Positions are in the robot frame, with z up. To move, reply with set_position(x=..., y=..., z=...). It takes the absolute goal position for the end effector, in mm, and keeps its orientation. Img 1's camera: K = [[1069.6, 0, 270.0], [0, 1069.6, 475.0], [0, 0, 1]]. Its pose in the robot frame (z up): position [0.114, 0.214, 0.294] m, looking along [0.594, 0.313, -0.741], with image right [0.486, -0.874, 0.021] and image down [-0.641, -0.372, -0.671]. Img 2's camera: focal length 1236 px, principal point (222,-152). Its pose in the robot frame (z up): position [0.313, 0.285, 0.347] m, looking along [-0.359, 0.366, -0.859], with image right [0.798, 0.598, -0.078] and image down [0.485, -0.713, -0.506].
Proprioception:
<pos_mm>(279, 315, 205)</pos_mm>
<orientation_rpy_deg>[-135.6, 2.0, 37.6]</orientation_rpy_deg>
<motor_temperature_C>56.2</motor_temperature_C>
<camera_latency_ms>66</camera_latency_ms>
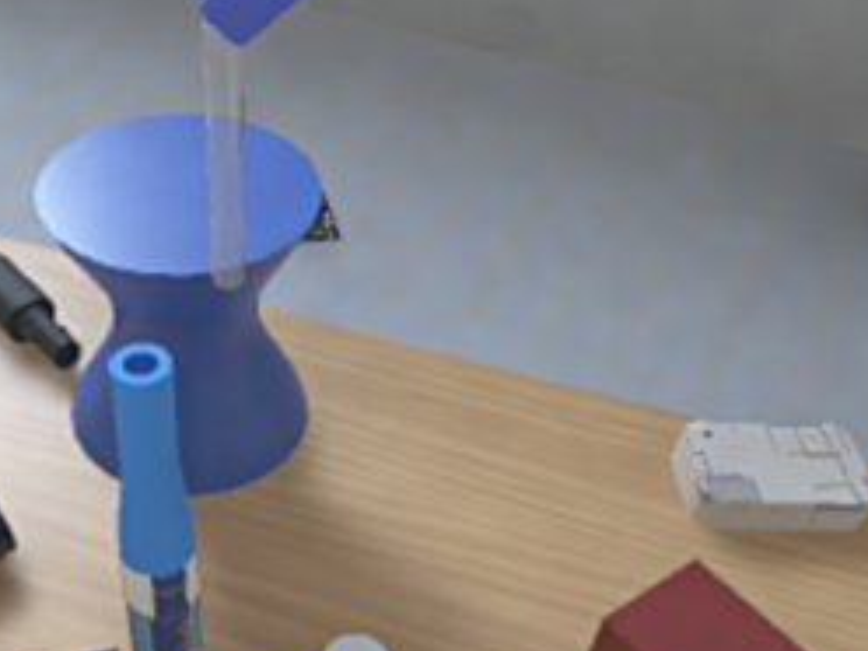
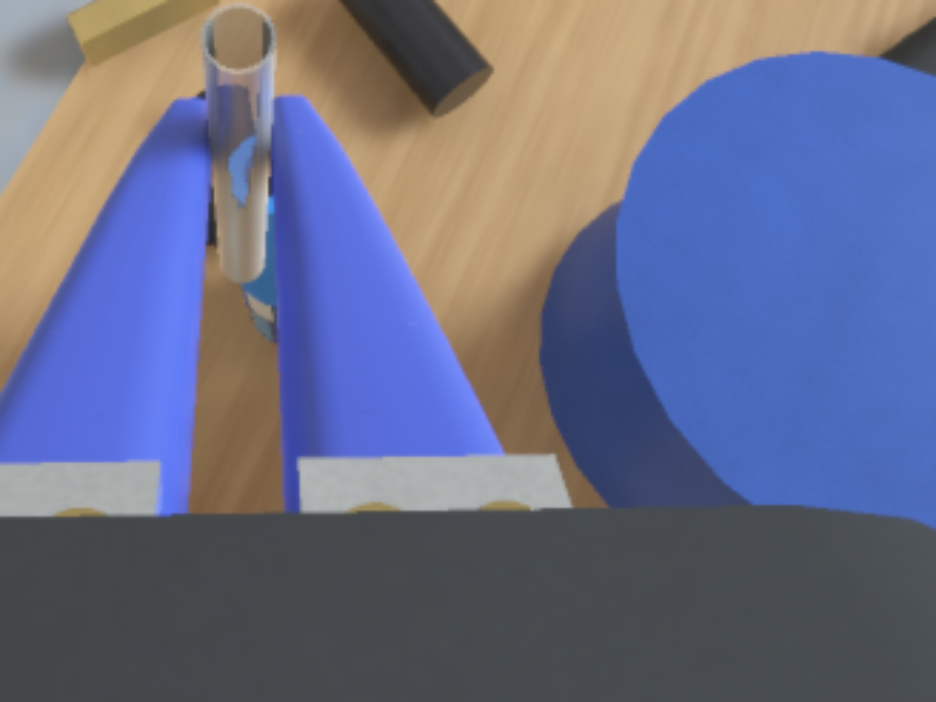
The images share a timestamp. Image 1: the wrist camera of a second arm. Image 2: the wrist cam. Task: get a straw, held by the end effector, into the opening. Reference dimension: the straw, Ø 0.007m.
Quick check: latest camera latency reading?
66 ms
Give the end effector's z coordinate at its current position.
205 mm
